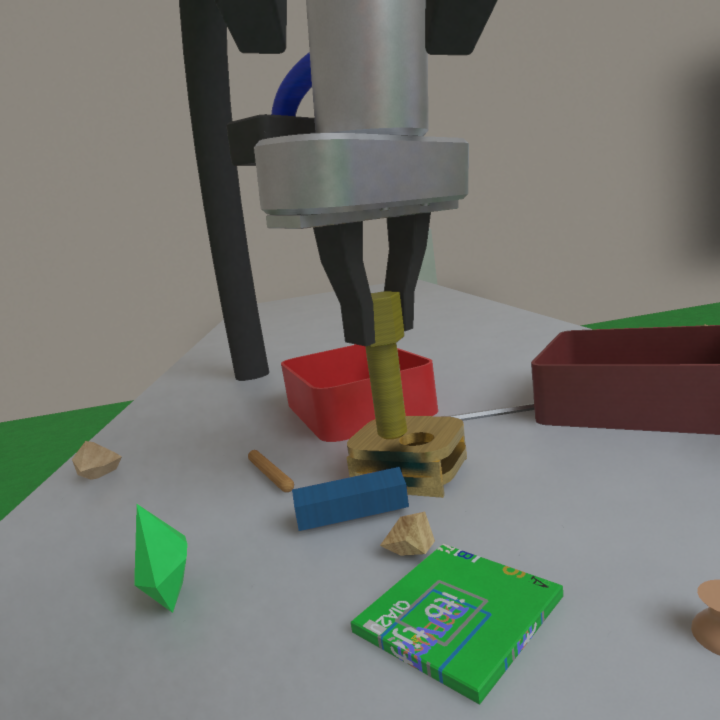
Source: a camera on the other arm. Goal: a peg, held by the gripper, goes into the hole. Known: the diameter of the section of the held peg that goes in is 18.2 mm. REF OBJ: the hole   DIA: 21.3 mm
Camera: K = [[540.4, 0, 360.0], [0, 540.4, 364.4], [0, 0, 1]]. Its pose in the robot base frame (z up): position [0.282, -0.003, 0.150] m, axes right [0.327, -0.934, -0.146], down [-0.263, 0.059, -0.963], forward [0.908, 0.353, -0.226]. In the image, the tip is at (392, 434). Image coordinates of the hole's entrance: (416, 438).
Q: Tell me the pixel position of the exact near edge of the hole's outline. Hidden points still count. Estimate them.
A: (417, 445)

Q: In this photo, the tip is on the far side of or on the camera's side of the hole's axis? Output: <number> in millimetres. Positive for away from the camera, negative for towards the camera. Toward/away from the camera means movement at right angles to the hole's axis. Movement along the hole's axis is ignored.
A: 1

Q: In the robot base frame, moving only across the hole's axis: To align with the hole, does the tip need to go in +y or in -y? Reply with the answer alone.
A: -y

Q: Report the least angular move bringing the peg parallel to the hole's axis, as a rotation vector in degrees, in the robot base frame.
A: [-1, 2, 0]

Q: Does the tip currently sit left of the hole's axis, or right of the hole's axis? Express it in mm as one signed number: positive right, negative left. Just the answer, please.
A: -14

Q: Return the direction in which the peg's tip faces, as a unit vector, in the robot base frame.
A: [0.04, 0.02, -1.00]

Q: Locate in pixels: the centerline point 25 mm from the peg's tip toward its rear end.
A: (387, 395)

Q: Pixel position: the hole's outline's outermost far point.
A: (415, 432)

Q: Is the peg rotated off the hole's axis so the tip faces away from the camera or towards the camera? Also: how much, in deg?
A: 2° away

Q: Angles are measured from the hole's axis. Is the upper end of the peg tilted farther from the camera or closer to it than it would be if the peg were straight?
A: closer

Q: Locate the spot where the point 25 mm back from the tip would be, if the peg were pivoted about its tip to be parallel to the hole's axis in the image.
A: (387, 395)

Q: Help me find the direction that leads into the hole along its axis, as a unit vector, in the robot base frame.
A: [0.00, 0.00, -1.00]

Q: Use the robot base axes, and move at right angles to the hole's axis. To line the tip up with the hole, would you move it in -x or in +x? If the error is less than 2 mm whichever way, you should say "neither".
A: +x

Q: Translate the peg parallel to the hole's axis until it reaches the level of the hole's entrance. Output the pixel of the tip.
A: (393, 441)
